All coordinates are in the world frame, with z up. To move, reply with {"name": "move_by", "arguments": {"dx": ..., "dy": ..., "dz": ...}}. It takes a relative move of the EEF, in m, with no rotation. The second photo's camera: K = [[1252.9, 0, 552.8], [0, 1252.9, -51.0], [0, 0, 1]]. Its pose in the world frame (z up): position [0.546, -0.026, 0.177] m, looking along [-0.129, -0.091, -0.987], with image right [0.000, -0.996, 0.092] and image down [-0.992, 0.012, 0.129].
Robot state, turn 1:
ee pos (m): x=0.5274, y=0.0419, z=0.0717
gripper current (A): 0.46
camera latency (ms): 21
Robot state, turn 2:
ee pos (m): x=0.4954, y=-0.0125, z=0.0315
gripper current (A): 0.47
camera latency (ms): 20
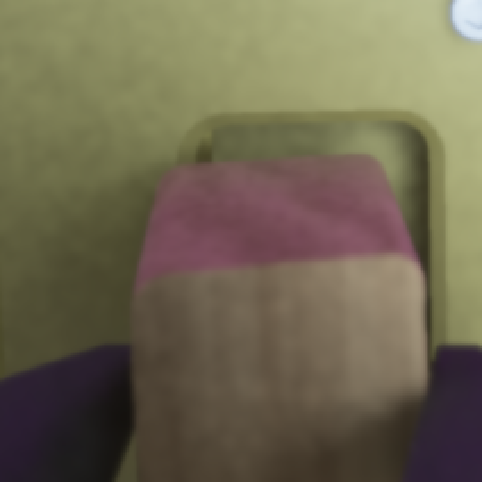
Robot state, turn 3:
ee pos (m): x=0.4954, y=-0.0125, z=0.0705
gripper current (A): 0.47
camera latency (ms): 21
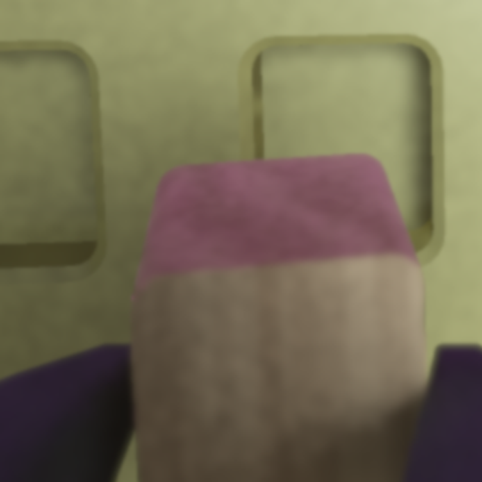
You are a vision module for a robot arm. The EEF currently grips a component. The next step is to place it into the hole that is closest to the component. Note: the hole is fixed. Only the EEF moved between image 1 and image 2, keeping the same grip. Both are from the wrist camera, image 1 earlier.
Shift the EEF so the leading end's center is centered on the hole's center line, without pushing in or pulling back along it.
{"name": "move_by", "arguments": {"dx": 0.0013, "dy": -0.0034, "dz": 0.0000}}
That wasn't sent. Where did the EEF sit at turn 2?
x=0.4954, y=-0.0125, z=0.0315
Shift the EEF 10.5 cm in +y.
{"name": "move_by", "arguments": {"dx": 0.0000, "dy": 0.1050, "dz": 0.0000}}
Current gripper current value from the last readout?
0.47 A
